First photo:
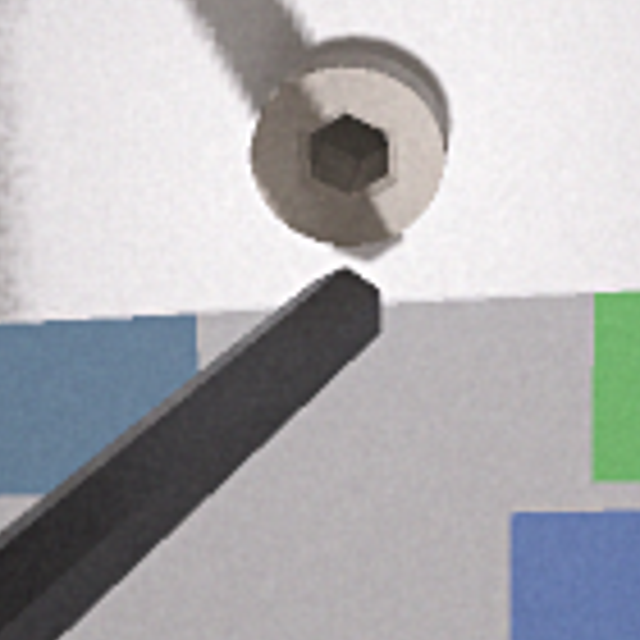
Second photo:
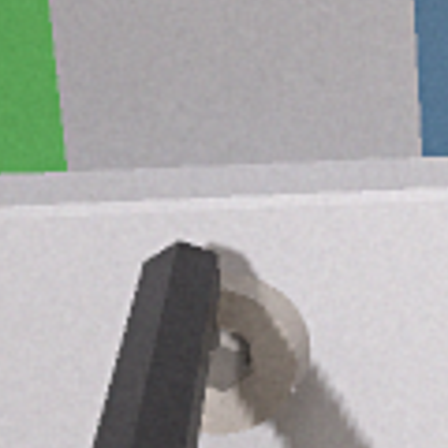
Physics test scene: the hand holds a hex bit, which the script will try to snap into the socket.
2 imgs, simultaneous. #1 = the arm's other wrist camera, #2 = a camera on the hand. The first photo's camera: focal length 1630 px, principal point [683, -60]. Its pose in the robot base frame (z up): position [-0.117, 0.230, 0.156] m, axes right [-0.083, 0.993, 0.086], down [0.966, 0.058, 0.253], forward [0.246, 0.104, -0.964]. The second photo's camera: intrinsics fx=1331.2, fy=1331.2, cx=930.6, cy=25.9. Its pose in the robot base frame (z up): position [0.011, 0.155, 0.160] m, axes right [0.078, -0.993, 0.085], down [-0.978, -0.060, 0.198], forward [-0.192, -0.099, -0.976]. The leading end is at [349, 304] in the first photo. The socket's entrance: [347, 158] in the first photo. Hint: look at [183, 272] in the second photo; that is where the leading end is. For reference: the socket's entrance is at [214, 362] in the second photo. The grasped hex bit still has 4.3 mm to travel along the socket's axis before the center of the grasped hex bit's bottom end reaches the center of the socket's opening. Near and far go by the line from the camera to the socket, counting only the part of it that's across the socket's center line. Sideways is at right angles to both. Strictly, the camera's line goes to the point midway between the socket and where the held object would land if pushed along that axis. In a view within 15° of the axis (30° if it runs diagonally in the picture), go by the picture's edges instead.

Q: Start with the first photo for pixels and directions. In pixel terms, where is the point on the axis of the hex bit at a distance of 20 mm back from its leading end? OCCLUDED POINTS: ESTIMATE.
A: [235, 403]

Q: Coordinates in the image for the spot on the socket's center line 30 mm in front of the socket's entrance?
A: [301, 317]

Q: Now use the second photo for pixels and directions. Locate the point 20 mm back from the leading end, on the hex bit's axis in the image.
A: [164, 364]

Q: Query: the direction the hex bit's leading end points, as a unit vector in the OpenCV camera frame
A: [-0.41, -0.26, 0.88]

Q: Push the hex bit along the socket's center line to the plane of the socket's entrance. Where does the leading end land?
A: [201, 257]

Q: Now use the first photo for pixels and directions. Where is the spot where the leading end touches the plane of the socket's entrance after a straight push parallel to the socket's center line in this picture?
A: [354, 282]

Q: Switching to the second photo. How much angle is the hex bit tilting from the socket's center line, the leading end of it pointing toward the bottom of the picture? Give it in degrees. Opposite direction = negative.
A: -16

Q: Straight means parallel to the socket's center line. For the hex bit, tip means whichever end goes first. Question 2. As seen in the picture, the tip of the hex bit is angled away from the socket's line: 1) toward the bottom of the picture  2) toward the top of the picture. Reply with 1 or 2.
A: 2

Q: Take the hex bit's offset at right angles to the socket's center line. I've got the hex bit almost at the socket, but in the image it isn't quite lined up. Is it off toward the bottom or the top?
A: top

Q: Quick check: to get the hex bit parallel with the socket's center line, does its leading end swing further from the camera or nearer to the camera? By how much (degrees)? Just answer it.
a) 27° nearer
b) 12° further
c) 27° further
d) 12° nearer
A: d
